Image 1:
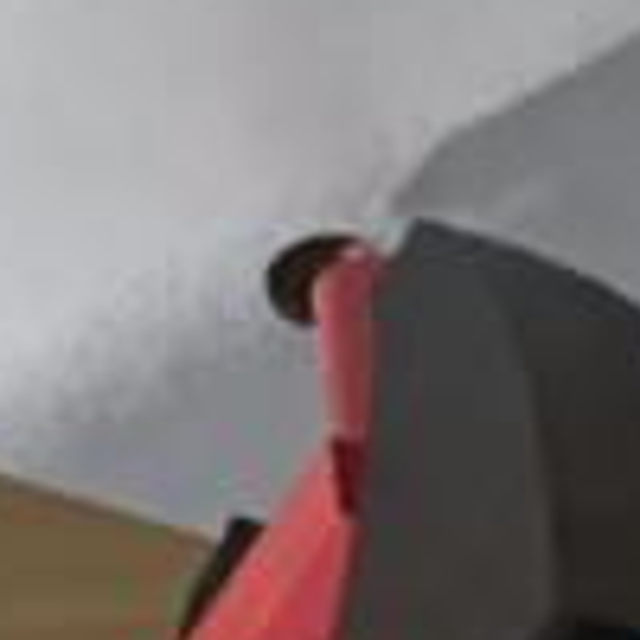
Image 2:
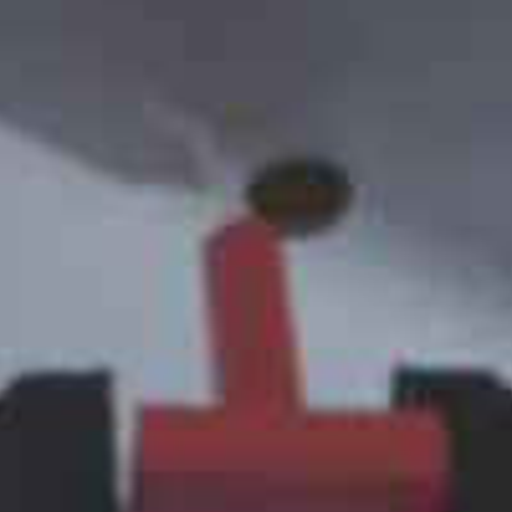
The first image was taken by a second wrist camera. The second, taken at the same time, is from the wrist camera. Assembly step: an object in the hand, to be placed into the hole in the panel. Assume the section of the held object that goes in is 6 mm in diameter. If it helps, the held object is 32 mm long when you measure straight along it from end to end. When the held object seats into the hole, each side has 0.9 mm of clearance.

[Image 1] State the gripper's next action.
Shift the object 2 mm left and 4 mm farther from the camera. Then slide it straight in.
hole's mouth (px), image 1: (328, 282)
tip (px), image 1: (359, 252)
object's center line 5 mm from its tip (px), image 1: (366, 309)
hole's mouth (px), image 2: (297, 198)
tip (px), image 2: (237, 219)
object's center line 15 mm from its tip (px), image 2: (254, 369)
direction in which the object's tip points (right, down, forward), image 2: [0.00, -0.61, 0.79]
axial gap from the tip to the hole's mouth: 2 mm
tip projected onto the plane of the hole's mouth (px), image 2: (235, 200)
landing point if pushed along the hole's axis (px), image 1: (356, 230)
